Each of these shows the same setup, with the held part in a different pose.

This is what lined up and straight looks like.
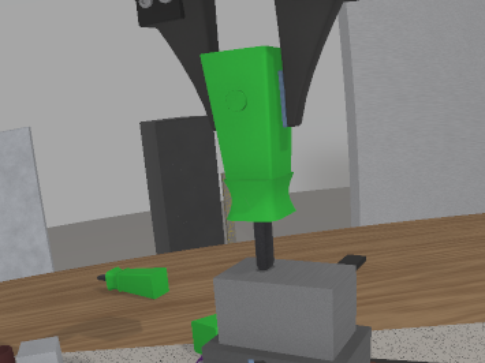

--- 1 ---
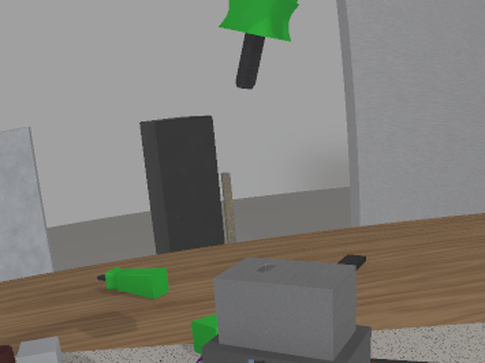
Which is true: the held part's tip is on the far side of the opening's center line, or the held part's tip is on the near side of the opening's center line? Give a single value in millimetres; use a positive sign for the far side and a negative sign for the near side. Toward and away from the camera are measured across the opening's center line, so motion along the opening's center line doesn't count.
5

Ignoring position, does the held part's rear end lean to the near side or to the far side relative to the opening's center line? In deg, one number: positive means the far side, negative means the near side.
-9

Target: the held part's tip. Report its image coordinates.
x=244, y=87

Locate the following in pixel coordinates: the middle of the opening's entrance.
x=265, y=267

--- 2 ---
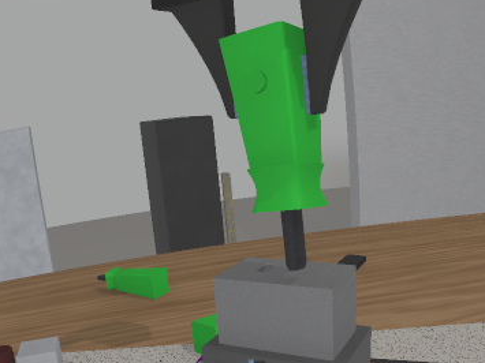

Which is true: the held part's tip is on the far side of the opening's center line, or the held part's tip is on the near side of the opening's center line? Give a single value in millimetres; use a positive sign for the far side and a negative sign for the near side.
-18

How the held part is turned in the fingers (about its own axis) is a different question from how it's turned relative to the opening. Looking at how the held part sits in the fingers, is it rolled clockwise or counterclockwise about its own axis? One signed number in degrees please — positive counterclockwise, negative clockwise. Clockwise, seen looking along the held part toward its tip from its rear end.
-5

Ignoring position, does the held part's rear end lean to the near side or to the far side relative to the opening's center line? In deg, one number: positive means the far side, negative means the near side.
10

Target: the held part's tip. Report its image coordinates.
x=297, y=269

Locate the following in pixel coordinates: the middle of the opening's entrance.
x=265, y=267

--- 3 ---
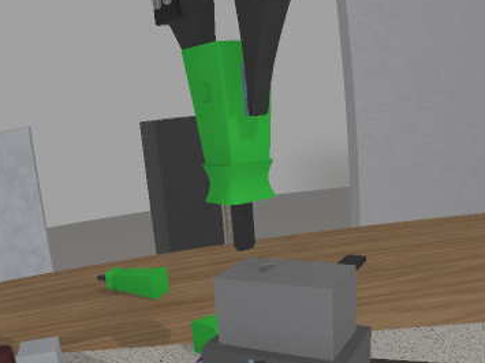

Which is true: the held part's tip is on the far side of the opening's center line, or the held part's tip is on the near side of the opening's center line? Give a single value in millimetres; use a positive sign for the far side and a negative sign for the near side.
12

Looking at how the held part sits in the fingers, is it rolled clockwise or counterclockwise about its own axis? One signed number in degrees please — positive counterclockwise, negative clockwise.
2

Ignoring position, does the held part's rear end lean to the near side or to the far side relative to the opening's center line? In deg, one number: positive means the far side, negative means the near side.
0

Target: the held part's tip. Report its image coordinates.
x=245, y=248

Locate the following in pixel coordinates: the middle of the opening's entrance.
x=265, y=267

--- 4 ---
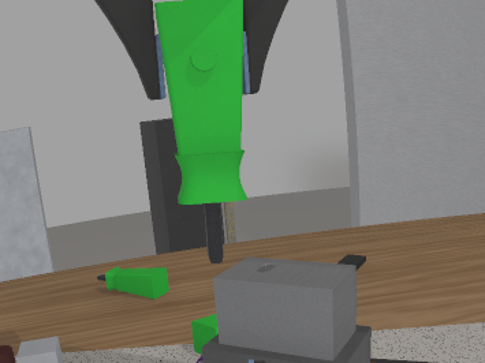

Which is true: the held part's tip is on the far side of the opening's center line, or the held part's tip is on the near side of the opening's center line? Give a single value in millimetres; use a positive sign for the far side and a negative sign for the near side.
-27

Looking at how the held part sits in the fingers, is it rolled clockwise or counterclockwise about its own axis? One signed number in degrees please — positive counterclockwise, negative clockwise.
-10

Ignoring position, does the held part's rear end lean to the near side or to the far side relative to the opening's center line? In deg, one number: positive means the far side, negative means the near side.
2

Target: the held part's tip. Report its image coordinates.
x=215, y=260

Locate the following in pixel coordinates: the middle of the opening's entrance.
x=265, y=267

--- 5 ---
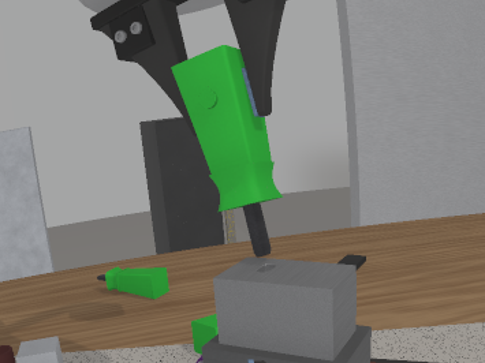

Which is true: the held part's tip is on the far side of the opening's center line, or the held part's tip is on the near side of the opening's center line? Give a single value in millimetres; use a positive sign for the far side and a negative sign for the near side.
7

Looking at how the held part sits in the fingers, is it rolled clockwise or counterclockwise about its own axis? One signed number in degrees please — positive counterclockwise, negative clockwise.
0

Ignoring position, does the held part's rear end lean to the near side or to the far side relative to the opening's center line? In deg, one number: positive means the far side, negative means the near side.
12

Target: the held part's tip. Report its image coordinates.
x=263, y=255

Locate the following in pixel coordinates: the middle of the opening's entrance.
x=265, y=267
